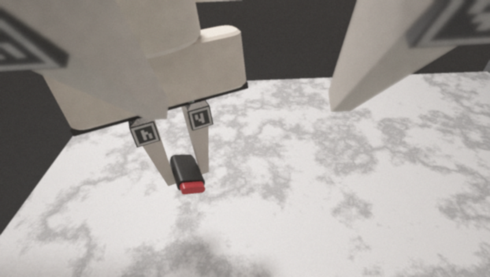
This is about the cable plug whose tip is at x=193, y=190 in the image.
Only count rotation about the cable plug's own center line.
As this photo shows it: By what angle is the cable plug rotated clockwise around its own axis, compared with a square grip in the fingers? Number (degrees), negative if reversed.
20
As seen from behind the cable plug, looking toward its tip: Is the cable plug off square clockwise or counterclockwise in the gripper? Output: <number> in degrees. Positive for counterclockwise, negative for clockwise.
20
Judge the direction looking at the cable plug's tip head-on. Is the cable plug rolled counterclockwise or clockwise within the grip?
Clockwise
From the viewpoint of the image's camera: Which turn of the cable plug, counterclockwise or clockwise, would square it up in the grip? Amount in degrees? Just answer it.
Counterclockwise, 20°
